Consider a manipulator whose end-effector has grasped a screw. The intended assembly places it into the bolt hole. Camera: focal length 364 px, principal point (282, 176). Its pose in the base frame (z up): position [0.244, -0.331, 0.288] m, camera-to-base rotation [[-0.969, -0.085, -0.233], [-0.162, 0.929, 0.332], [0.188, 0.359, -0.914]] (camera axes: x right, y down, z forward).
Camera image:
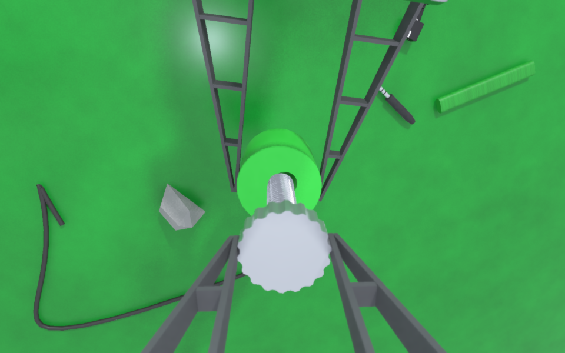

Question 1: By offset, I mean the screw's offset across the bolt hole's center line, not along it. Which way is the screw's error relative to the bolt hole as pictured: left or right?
Left
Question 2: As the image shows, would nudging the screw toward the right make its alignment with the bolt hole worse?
No
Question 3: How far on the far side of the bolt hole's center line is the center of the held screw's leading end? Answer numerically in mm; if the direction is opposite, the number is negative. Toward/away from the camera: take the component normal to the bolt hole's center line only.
-7.1
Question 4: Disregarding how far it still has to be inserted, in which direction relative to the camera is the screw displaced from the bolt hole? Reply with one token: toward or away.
toward
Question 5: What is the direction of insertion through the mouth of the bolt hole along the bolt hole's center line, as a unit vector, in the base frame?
[-0.16, 0.00, -0.99]
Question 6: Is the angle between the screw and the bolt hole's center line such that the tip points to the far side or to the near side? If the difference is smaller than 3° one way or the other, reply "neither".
neither
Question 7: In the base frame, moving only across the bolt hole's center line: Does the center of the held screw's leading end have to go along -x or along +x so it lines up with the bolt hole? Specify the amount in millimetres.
3.6 mm -x
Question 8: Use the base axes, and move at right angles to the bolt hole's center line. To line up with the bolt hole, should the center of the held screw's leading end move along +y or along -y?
+y
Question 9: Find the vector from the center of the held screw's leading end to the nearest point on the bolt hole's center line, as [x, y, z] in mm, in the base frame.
[-3.6, 6.5, 0.6]
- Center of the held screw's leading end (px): (280, 184)
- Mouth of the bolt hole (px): (284, 183)
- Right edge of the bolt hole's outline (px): (297, 182)
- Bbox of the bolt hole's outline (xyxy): [272, 171, 297, 195]
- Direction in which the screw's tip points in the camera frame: [-0.03, -0.34, 0.94]
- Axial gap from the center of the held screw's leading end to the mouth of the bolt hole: 19.6 mm
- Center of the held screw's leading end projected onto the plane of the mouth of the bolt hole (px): (279, 170)
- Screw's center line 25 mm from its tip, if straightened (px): (281, 208)
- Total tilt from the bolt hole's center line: 0°
